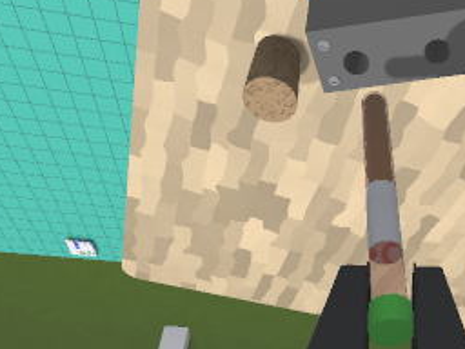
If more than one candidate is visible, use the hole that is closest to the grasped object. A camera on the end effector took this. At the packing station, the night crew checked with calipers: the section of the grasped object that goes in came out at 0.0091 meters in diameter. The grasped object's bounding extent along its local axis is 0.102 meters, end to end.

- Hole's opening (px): (356, 63)
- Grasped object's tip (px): (374, 101)
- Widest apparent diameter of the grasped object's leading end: 23 px
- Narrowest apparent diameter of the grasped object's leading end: 21 px
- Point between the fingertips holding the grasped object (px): (391, 278)
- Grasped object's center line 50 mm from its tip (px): (381, 191)
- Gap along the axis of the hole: 22.7 mm
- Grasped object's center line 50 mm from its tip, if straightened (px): (373, 205)
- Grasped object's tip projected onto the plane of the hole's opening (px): (374, 63)
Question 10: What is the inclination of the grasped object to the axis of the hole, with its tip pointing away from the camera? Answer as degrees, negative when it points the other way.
7
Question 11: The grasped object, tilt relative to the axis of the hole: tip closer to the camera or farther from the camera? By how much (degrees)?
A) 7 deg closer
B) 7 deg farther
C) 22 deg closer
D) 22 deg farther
B
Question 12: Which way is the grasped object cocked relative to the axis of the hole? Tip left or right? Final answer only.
Left
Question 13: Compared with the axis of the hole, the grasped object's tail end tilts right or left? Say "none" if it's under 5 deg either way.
none
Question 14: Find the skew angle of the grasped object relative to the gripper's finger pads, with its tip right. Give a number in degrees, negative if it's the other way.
-4
